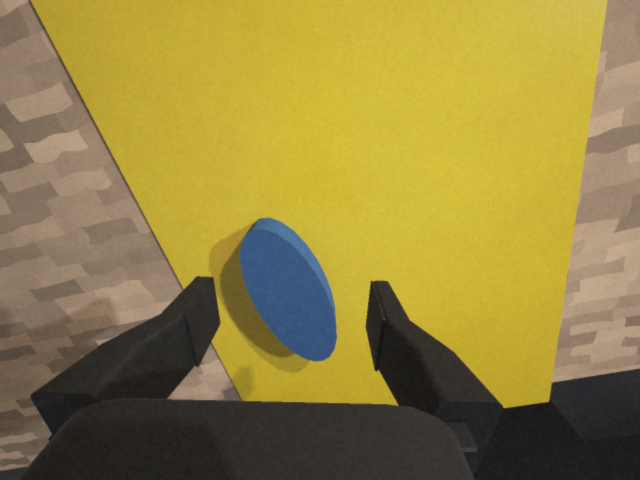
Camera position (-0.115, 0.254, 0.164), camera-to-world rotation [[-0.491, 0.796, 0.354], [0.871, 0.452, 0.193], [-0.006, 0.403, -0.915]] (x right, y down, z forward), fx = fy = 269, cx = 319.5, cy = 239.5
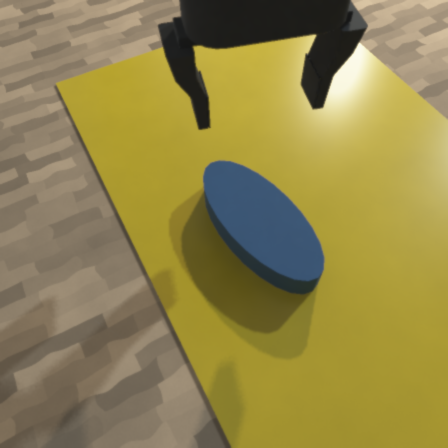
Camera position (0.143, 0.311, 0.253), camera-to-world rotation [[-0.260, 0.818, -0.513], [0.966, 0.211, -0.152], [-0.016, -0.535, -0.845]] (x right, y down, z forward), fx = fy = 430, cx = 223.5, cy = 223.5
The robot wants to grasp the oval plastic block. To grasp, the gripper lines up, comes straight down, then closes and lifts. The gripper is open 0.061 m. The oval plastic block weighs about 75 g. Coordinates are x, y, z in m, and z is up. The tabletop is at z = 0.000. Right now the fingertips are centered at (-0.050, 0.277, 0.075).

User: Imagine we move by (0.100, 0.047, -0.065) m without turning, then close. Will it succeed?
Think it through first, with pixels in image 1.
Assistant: Open fingertips: (257, 364) and (334, 366)
Their height above the table: 0.009 m
Way in: clear.
Between the pads: nothing. They close 0.006 m to the side of it.
Answer: No.
